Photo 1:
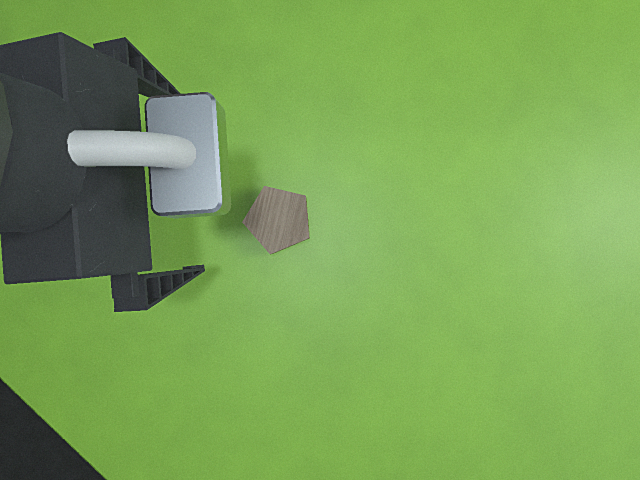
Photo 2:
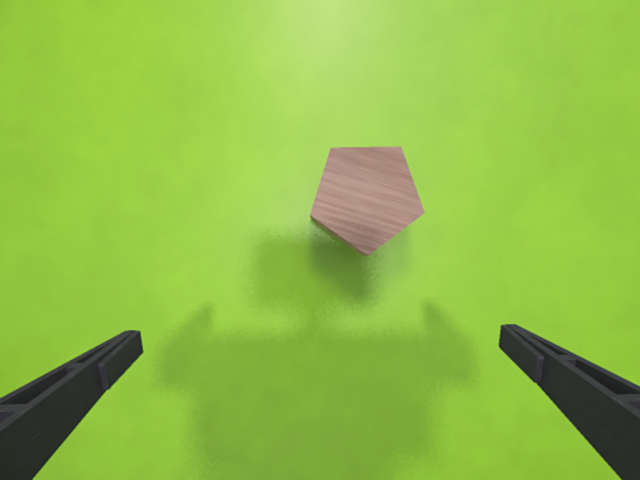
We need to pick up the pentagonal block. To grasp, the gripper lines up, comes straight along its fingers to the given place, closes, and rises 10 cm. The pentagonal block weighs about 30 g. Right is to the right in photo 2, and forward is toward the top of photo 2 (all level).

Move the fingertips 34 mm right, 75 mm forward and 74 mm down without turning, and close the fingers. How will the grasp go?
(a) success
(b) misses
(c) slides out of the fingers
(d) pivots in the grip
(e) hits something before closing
a

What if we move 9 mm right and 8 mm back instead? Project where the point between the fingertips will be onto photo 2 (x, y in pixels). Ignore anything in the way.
(353, 368)

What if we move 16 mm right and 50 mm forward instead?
(376, 167)

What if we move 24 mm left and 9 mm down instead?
(245, 331)

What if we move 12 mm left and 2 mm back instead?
(281, 344)
